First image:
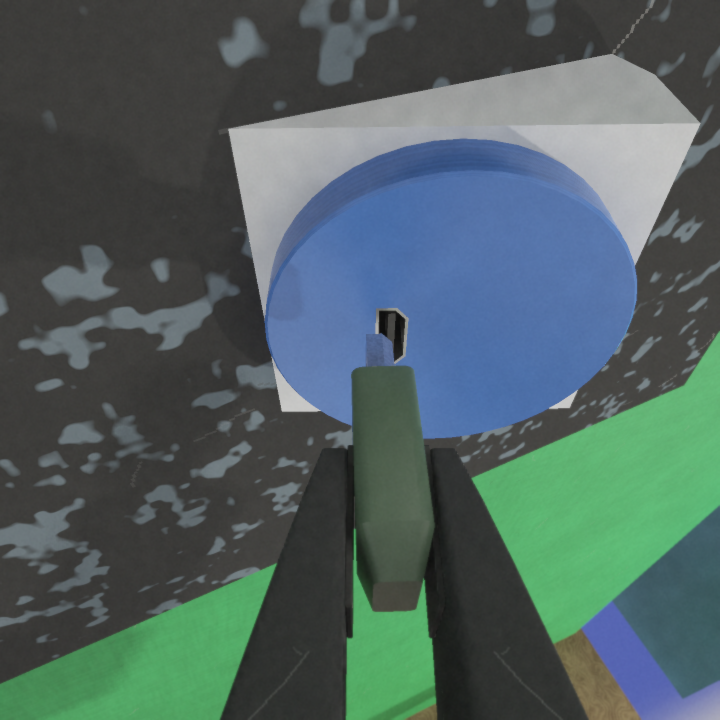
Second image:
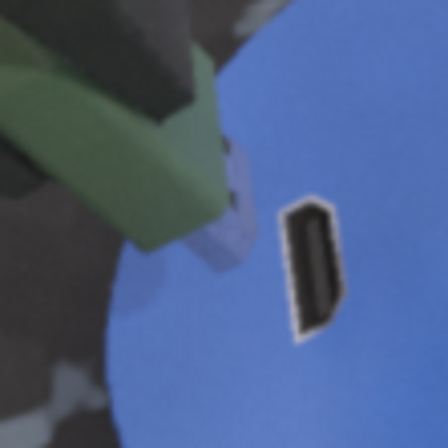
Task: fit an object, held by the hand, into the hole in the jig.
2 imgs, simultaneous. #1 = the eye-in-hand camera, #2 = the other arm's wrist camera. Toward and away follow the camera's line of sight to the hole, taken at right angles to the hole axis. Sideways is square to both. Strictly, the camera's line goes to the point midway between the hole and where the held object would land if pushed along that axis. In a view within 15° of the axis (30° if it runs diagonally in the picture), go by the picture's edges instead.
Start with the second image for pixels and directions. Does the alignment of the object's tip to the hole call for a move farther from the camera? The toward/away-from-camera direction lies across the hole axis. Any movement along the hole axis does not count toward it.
no

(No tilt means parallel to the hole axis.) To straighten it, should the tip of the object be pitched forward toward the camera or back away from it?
The tip should be pitched forward toward the camera.
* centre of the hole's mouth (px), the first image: (391, 337)
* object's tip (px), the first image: (378, 360)
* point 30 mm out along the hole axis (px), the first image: (400, 476)
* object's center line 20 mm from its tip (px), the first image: (385, 458)
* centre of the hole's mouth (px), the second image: (313, 263)
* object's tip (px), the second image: (233, 205)
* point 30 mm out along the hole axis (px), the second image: (122, 94)
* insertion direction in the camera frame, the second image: [0.52, 0.54, 0.67]
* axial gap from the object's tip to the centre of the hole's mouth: 8 mm
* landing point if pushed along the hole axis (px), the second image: (285, 250)
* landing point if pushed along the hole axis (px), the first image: (376, 326)
